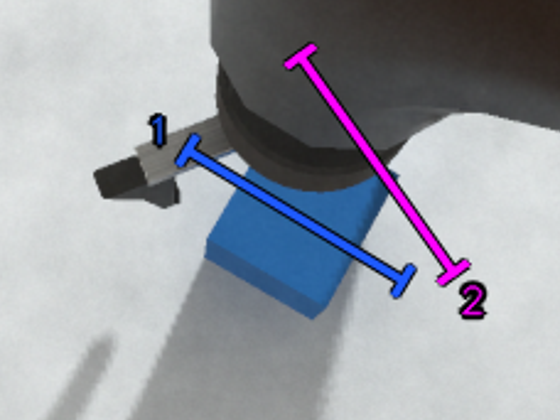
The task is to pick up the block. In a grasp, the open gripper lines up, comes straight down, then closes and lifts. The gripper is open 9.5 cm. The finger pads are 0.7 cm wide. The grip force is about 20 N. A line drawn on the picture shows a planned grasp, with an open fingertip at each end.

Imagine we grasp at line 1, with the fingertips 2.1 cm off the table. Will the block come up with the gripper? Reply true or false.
true
